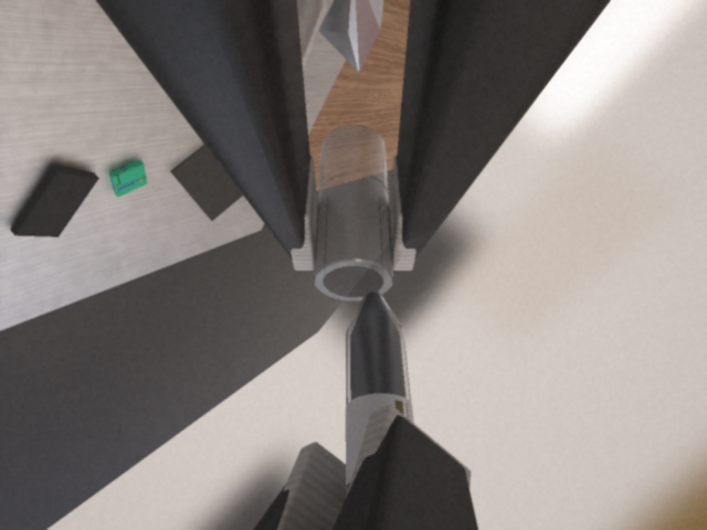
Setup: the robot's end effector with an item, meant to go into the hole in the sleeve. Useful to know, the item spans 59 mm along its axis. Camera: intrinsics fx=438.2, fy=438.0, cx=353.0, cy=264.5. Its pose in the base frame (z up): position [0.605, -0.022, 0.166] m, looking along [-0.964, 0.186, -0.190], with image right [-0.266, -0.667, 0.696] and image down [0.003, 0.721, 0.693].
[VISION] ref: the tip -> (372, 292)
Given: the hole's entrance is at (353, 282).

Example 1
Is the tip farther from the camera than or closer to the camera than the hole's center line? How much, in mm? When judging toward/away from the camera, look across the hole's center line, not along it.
1.1 mm farther
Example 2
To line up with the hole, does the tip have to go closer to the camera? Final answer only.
Yes
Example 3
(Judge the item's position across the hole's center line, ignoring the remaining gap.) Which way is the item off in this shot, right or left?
It's off to the right.
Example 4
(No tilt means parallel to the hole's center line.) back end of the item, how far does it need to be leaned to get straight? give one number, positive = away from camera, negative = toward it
+8°
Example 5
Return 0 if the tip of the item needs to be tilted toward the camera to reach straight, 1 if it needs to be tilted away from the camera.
0
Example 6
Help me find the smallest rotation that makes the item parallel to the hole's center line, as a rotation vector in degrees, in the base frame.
[-3, -5, 6]
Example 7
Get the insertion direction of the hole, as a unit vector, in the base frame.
[-0.54, -0.50, -0.68]
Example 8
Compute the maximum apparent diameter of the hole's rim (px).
60
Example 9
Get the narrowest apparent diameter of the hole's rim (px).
31
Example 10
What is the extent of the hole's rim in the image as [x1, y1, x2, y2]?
[323, 266, 383, 297]
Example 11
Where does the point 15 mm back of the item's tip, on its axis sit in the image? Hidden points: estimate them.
(375, 346)
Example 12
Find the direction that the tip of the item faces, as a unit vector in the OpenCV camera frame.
[-0.01, -0.75, 0.66]
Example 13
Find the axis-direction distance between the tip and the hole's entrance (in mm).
2.3
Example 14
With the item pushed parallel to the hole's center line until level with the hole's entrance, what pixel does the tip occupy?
(372, 284)
